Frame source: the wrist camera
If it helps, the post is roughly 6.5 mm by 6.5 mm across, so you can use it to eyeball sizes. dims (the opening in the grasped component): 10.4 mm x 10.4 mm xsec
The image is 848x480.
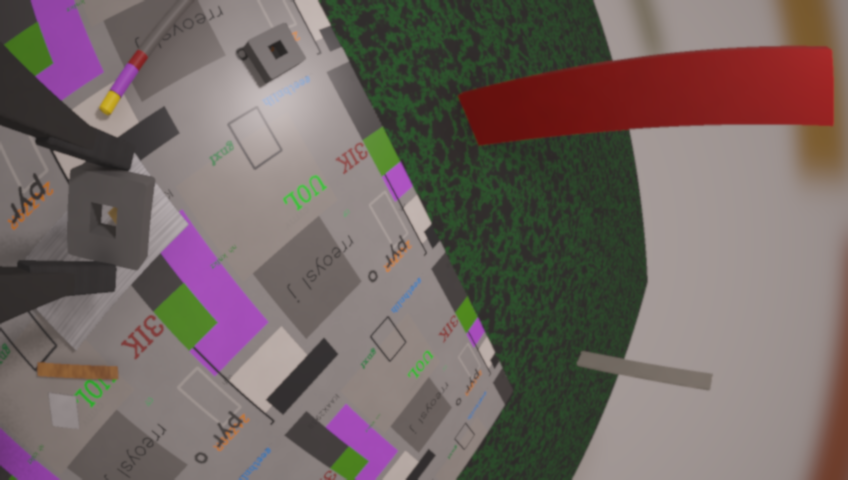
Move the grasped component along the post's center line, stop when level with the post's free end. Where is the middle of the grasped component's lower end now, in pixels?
(116,211)

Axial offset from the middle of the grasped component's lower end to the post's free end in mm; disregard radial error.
Can't tell exactly when looking along the axis: about 3 to 19 mm. A side view would settle it.

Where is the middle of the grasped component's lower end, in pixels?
(114,211)

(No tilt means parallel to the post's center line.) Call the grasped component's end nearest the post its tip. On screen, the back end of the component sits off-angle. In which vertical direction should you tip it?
Up

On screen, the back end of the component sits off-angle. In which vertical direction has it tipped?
Down

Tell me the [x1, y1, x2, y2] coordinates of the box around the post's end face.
[109, 203, 126, 223]

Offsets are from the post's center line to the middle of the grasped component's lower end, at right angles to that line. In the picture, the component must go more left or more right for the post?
More right

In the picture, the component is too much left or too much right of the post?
Too much left

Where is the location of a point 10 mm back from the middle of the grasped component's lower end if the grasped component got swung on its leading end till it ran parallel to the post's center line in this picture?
(112,210)

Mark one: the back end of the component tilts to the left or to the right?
left

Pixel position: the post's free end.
(118,213)
